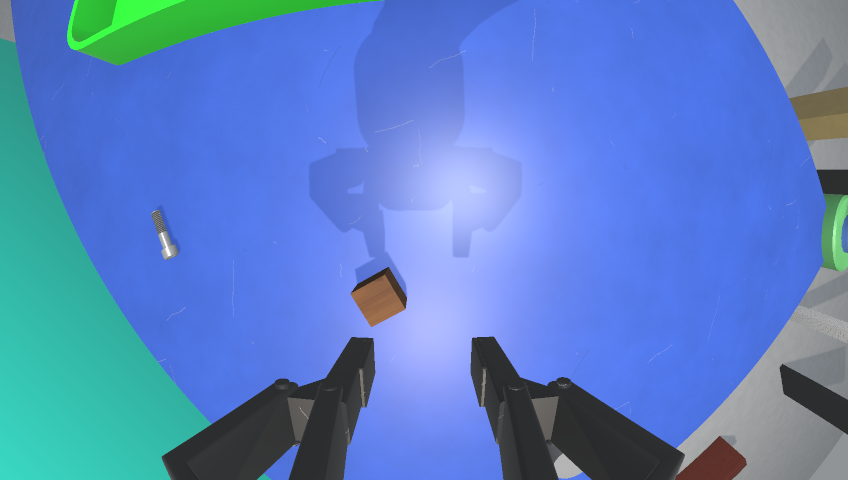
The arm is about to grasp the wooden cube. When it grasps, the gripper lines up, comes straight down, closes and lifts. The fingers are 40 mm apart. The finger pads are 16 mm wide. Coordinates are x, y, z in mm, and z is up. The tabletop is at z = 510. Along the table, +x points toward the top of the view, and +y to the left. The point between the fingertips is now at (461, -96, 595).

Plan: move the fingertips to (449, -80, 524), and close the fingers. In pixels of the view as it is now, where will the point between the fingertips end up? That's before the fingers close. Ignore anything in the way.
(396, 324)

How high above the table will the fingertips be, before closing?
14 mm

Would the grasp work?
No.

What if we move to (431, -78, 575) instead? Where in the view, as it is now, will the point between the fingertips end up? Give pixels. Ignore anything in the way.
(387, 390)

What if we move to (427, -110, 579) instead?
(451, 402)

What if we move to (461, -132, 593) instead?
(507, 352)

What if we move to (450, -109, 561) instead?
(447, 345)

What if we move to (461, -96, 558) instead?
(422, 325)

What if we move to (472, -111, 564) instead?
(453, 308)

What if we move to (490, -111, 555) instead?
(452, 267)
